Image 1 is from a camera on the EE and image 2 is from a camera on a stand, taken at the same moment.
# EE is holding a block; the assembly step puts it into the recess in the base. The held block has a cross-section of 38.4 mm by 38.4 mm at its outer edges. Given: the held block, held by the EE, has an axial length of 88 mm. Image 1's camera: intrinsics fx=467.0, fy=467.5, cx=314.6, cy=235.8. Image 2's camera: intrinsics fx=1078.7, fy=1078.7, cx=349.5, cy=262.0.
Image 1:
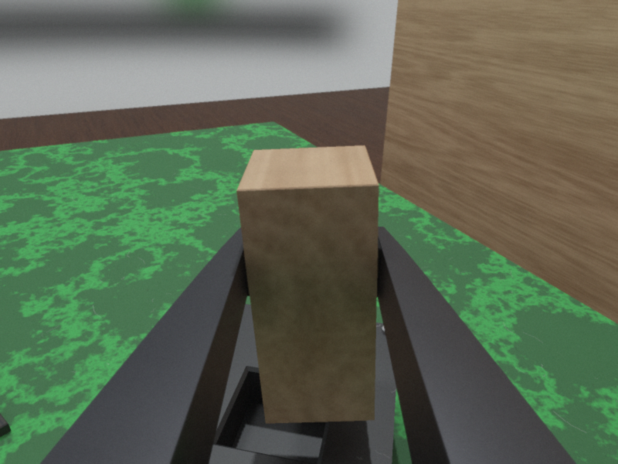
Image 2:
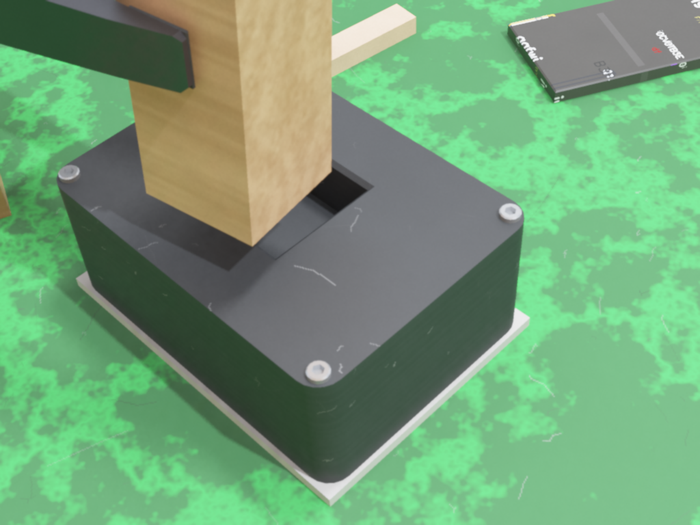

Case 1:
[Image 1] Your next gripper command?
Tilt the block's back end 4° right, pivoting on its tip. Twist it 11° clockwise, as seen from its back end. Shift the block 16.0 mm left and 0.9 mm to the far side. Then slide it straight in.
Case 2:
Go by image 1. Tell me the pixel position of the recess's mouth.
(279, 409)
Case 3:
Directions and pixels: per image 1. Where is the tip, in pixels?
(319, 383)
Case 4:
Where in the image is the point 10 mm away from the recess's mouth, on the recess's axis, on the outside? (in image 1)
(278, 392)
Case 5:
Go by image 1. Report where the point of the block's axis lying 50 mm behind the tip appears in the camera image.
(313, 272)
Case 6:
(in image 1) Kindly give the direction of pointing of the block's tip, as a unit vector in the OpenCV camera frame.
[0.04, 0.89, 0.45]
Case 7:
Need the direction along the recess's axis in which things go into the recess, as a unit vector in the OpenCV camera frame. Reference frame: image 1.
[-0.02, 0.88, 0.47]
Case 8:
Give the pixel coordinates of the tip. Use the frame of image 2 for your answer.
(240, 182)
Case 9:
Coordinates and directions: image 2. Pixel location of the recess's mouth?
(279, 189)
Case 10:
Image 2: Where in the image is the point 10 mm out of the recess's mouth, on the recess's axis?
(275, 166)
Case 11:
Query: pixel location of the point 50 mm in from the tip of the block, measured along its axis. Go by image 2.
(228, 38)
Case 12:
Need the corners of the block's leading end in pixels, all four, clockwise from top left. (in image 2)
(146, 194), (229, 125), (331, 172), (252, 247)
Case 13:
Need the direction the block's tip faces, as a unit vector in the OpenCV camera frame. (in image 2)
[-0.01, 0.70, 0.72]
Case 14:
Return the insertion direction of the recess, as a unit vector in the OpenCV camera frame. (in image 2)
[0.05, 0.67, 0.74]
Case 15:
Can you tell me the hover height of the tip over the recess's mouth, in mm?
15.9 mm
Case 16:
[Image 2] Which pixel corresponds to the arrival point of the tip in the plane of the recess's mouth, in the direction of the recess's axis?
(246, 220)
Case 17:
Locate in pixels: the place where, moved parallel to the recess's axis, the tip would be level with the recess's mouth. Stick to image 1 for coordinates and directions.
(318, 411)
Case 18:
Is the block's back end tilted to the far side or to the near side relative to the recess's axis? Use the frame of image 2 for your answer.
Far side
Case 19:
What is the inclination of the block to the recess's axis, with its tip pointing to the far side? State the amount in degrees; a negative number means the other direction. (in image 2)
-2
